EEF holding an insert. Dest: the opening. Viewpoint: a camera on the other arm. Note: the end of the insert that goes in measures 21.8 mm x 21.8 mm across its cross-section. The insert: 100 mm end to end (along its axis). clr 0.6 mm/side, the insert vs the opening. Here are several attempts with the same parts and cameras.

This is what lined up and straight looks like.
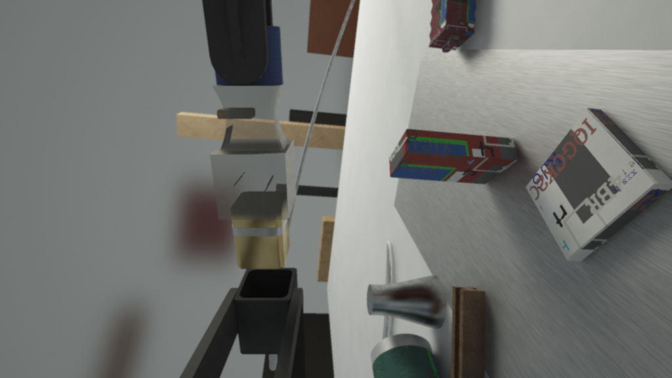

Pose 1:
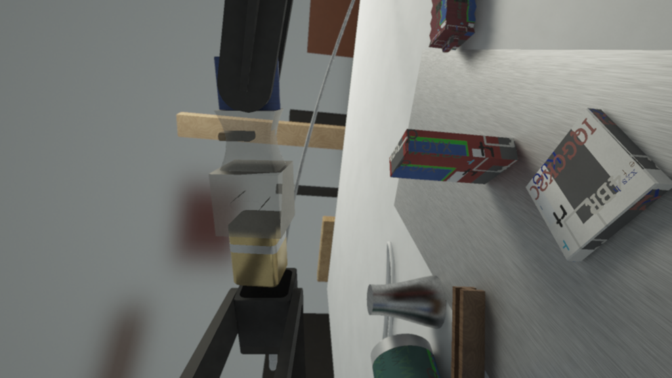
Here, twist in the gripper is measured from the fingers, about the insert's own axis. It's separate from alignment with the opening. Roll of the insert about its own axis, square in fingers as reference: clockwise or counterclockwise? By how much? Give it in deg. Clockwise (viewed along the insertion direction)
6° clockwise
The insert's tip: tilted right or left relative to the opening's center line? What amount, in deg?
1° left
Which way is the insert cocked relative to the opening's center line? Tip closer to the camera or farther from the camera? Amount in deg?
3° closer
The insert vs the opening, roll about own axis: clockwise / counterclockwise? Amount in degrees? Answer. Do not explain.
6° clockwise
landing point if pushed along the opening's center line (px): [262, 281]
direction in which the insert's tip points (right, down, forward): [0.00, 0.95, 0.30]
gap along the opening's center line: 4.6 mm

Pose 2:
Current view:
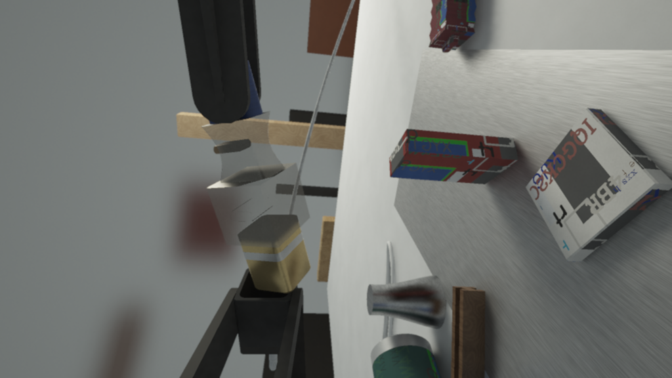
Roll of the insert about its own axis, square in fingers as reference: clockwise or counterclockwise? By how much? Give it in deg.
25° clockwise
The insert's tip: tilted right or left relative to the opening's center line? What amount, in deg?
11° right
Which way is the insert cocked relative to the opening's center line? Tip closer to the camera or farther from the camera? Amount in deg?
4° closer
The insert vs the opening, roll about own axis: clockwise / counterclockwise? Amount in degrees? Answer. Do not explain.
25° clockwise
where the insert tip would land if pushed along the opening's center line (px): [284, 282]
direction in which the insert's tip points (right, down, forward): [0.20, 0.92, 0.33]
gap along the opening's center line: 2.7 mm

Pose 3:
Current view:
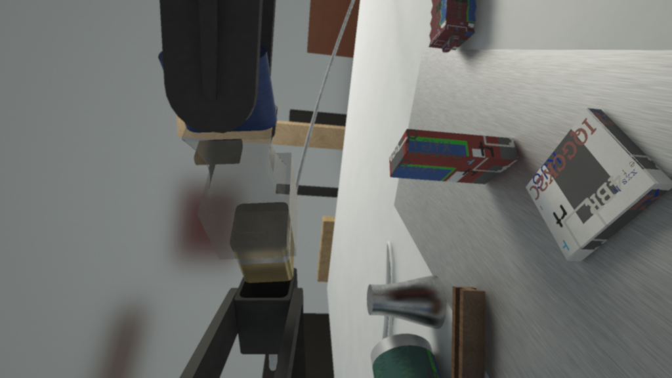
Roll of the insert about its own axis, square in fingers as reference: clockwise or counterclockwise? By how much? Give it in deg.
0°
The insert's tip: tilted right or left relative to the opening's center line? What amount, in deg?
6° right
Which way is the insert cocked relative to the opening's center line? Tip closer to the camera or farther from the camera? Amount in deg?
27° farther
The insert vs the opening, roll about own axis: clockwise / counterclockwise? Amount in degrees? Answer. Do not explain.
3° counterclockwise
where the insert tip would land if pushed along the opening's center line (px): [272, 289]
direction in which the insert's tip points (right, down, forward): [0.00, 0.67, 0.74]
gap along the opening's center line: 15.8 mm
